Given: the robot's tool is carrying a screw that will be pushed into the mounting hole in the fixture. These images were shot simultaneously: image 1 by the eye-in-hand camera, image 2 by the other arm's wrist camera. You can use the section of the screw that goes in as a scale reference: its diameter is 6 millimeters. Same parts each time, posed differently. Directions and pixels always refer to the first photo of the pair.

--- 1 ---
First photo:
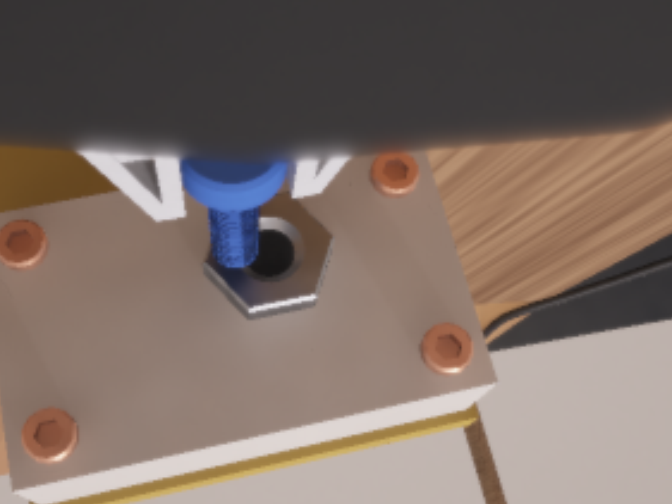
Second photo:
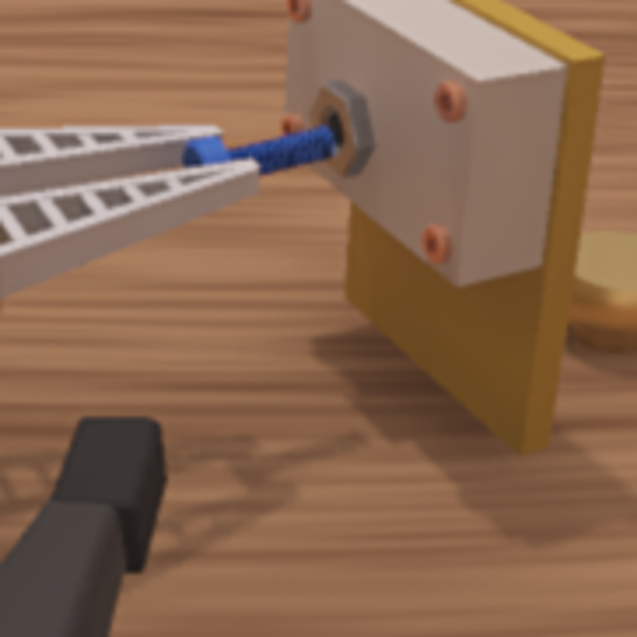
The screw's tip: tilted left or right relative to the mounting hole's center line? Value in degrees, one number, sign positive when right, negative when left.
1
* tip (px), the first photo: [235, 247]

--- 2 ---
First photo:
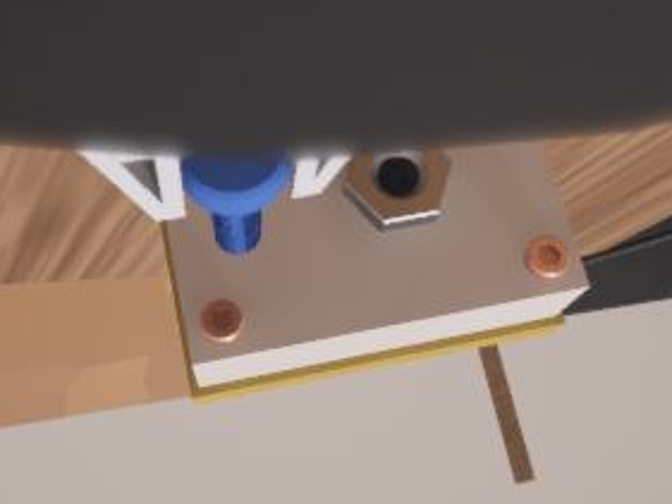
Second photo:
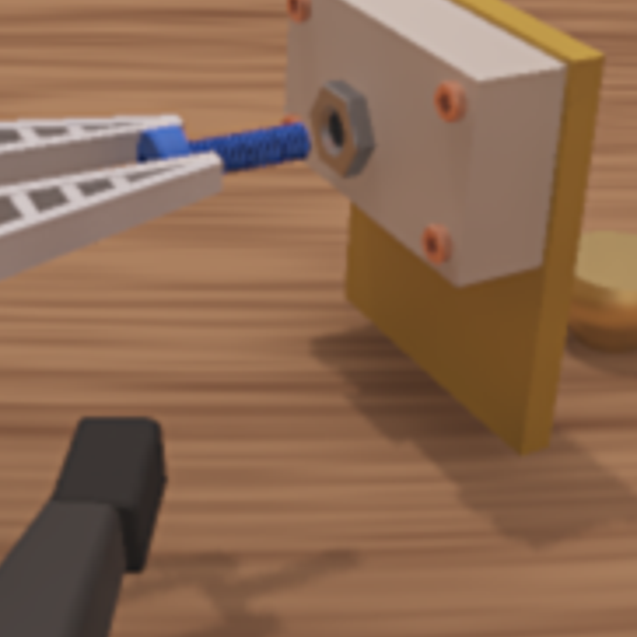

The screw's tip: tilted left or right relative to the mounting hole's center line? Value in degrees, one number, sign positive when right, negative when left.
0
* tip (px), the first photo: [237, 233]

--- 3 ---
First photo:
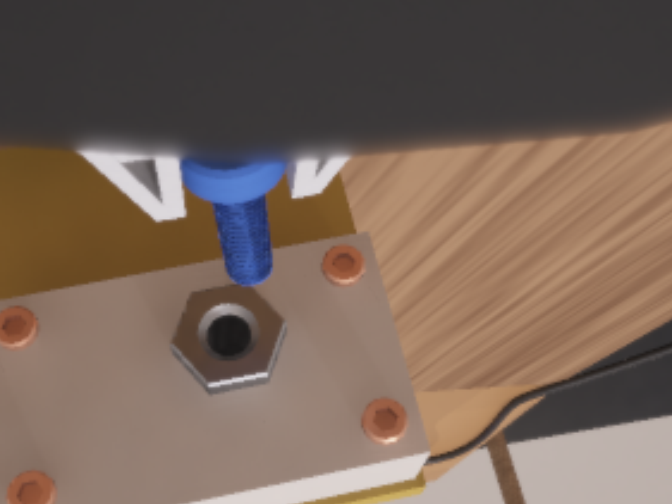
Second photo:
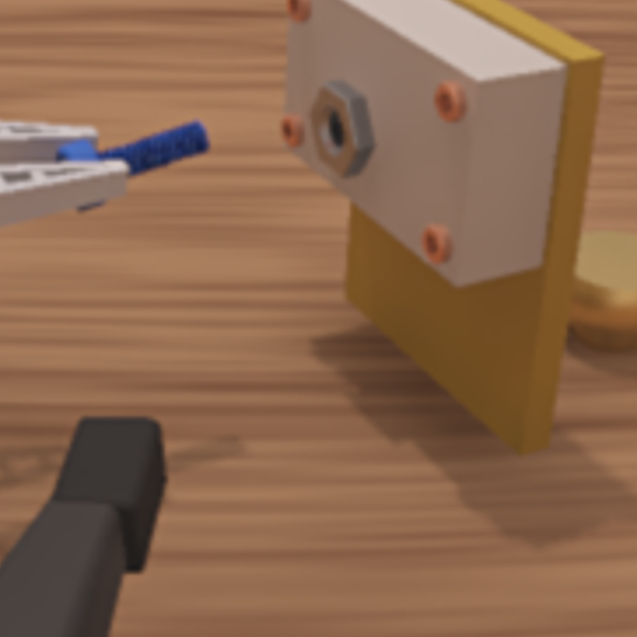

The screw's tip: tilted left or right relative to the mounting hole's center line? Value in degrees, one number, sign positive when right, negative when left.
3
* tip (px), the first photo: [249, 266]
